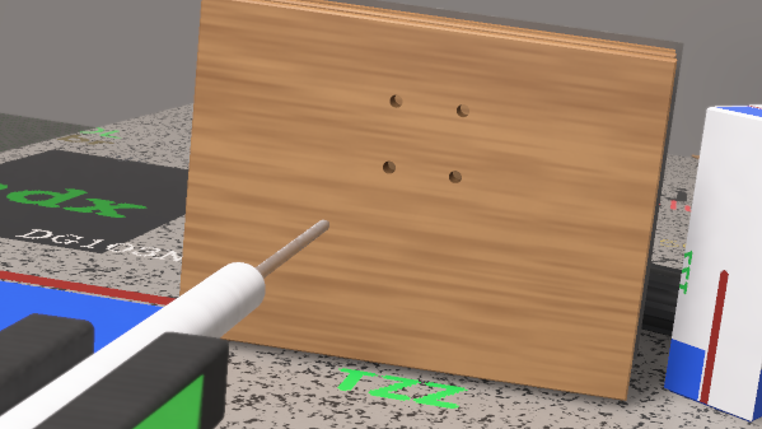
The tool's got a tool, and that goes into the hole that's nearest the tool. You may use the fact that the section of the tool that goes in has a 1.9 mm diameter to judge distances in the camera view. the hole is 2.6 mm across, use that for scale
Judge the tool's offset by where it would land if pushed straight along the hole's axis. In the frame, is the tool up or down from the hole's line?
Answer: It's down from the line in the frame.
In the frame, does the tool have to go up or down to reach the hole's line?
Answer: It has to go up in the frame.
